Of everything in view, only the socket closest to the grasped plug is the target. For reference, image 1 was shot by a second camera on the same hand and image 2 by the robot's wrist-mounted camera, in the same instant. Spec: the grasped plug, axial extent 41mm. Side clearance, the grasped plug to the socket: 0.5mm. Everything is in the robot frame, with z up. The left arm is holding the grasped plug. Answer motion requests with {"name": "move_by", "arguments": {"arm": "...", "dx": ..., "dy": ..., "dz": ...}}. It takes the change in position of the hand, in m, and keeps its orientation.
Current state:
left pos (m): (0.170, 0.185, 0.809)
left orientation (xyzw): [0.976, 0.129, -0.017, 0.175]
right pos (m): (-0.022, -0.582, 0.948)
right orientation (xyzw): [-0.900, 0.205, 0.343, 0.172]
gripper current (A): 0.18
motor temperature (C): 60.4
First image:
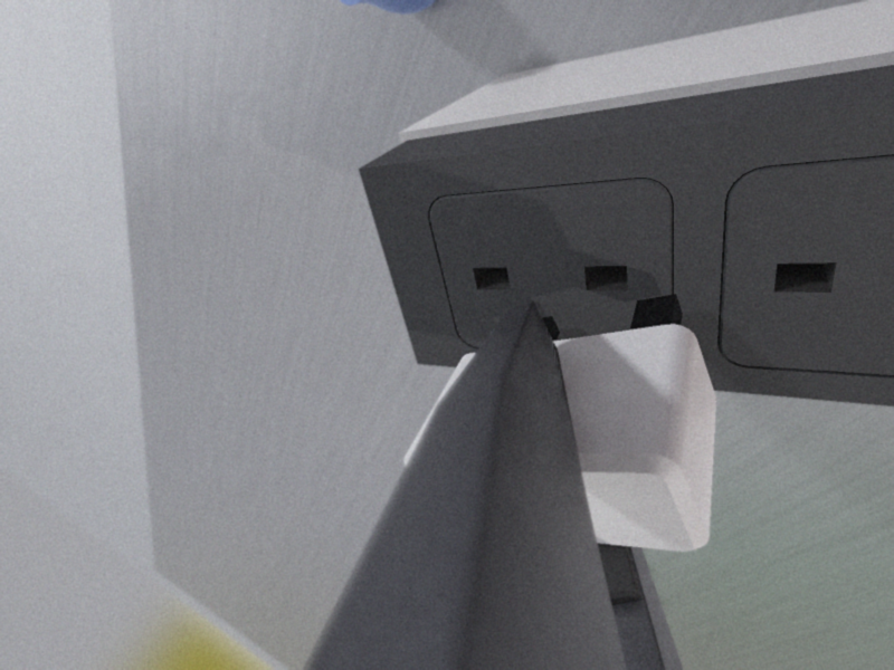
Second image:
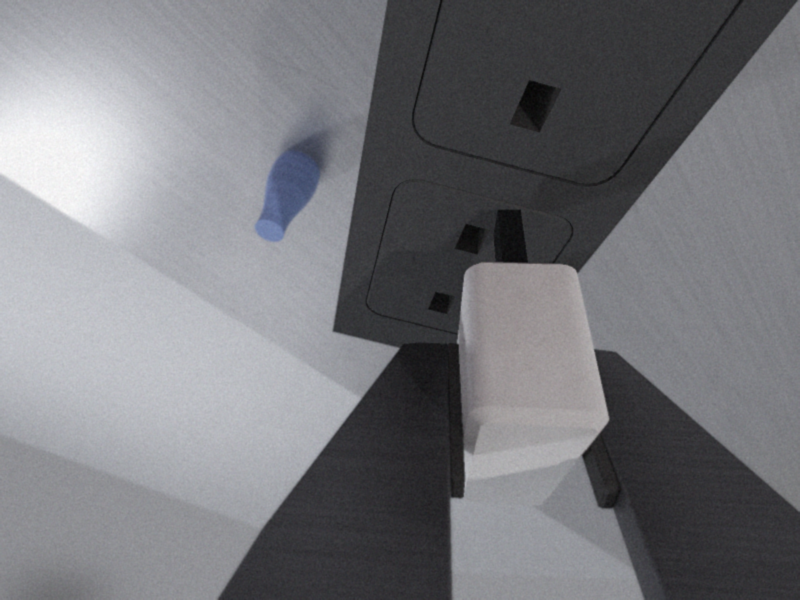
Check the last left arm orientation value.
[0.976, 0.129, -0.017, 0.175]
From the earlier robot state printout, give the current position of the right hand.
(-0.022, -0.582, 0.948)
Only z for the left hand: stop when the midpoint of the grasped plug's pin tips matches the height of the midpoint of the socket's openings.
{"name": "move_by", "arguments": {"arm": "left", "dx": 0.000, "dy": 0.000, "dz": -0.003}}
